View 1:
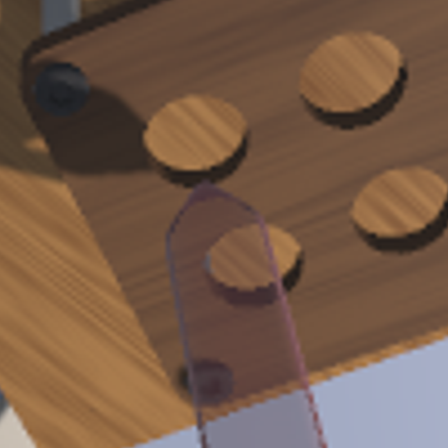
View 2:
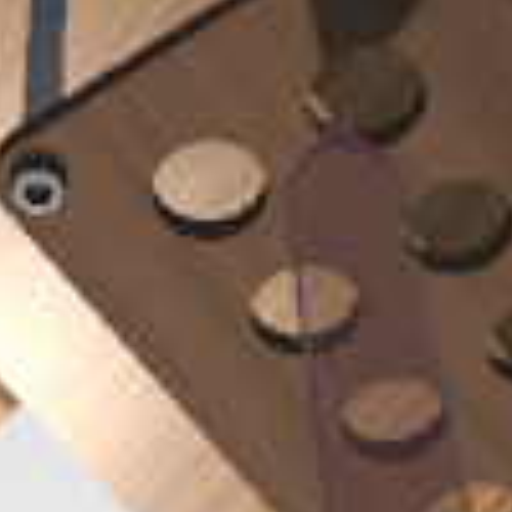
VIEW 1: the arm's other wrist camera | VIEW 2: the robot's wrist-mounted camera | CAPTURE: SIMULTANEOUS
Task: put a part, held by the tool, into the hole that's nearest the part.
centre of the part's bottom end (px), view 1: [205, 192]
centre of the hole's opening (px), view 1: [196, 142]
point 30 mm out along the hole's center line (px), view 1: [214, 270]
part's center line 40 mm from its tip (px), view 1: [248, 382]
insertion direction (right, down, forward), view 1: [-0.02, -0.61, 0.80]
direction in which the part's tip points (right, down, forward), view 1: [-0.07, -0.61, 0.79]
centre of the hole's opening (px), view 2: [366, 99]
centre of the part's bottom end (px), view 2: [333, 135]
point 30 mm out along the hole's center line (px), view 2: [399, 244]
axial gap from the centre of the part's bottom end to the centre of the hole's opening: 5.1 mm
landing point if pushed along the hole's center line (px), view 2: [329, 113]
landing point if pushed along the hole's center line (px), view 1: [202, 172]
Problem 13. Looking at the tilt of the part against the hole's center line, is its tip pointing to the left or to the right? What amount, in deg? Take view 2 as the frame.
right, 1°
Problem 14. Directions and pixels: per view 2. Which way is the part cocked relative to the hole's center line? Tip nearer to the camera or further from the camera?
nearer
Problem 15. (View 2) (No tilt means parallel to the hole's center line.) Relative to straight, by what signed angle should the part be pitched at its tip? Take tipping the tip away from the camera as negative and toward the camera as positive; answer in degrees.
-3°
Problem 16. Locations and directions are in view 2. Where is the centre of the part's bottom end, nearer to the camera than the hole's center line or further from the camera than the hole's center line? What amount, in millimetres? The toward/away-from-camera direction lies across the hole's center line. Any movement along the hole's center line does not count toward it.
further, 0.8 mm
